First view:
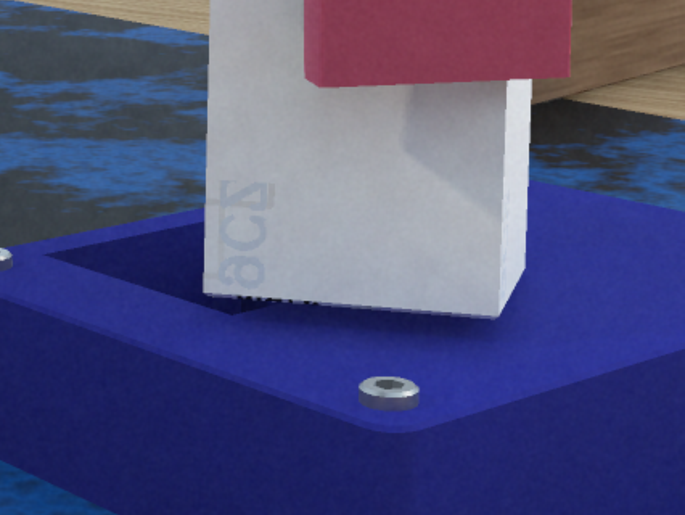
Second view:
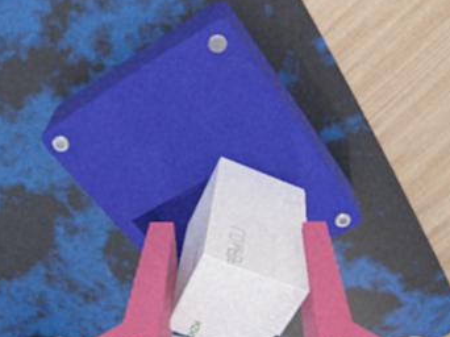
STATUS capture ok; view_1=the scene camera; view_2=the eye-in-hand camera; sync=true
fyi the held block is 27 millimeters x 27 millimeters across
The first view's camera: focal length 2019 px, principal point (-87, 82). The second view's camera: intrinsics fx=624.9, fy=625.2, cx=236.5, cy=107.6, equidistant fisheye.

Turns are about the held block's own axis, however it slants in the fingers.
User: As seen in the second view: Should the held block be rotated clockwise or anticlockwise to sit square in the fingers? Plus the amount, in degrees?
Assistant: Anticlockwise, 23.5 degrees

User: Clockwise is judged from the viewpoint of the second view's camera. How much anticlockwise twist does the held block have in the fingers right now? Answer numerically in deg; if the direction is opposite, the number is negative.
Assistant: -23.5

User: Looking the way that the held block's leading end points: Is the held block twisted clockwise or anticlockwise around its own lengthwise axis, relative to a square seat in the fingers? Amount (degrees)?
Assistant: Clockwise, 23.5 degrees

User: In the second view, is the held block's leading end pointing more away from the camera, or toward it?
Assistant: Away
